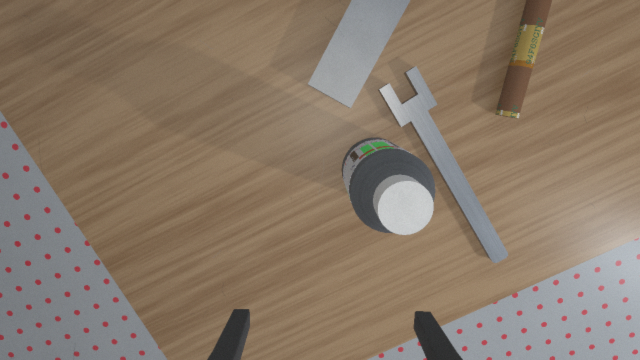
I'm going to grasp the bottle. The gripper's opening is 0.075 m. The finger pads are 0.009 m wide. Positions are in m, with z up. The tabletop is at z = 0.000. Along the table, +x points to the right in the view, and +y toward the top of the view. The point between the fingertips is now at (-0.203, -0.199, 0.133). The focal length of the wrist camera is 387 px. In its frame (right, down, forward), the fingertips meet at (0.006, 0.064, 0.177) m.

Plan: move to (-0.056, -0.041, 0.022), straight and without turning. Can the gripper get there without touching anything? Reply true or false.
true

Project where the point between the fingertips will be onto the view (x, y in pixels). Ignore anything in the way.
(549, 6)

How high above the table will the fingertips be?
0.022 m

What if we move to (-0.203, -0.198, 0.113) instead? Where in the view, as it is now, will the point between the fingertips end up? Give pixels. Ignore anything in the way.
(330, 294)

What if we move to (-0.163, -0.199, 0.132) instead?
(417, 317)
